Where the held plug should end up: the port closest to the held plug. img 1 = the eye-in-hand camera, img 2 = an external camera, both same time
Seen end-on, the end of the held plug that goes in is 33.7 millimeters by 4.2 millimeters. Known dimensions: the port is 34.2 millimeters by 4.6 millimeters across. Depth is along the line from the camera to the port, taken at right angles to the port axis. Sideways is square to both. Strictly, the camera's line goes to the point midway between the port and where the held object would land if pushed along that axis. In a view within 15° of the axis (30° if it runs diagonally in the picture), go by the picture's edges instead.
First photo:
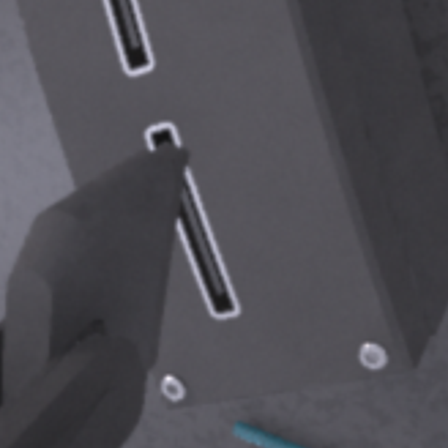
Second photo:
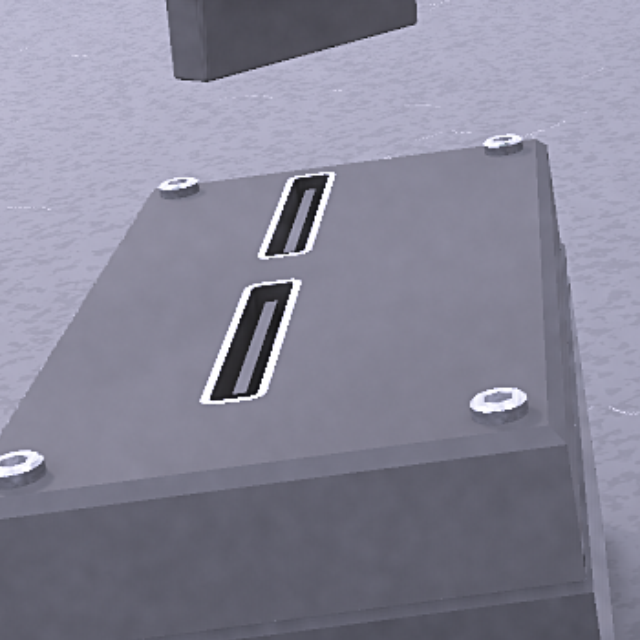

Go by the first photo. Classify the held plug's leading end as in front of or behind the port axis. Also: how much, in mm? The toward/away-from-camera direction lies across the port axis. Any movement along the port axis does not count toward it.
in front, 10.2 mm
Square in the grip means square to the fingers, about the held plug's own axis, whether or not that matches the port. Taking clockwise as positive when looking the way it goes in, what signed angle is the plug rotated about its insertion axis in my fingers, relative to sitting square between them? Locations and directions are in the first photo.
19°
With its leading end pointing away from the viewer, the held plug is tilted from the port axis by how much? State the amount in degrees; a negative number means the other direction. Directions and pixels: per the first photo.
6
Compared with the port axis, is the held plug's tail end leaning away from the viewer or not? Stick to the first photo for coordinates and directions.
no
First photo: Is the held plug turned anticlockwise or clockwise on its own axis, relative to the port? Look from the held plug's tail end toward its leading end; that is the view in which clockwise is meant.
clockwise
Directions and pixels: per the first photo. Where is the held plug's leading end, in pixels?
(158, 257)
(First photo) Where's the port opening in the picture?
(192, 223)
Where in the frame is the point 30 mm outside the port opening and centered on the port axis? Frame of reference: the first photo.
(106, 299)
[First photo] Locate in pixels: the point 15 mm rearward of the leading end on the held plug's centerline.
(115, 298)
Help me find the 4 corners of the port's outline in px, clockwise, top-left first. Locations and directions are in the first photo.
(148, 132), (170, 126), (237, 311), (215, 315)
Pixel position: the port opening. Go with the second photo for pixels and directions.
(254, 337)
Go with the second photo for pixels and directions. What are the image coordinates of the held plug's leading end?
(304, 50)
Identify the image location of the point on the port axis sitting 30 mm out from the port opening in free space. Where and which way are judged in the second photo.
(192, 38)
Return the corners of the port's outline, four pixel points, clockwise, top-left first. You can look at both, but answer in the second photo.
(252, 286), (294, 281), (257, 396), (207, 402)
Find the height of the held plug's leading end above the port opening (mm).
27.0 mm
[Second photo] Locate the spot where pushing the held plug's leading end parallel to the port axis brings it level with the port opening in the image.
(352, 313)
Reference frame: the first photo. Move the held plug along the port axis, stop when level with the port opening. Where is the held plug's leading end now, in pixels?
(232, 193)
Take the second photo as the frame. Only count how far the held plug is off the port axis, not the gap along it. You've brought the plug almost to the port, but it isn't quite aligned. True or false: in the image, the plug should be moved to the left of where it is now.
True
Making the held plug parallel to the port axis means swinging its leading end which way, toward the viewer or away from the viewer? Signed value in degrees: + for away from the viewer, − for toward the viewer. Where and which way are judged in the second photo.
1
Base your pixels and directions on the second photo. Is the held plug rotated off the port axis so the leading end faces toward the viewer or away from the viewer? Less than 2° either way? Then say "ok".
ok
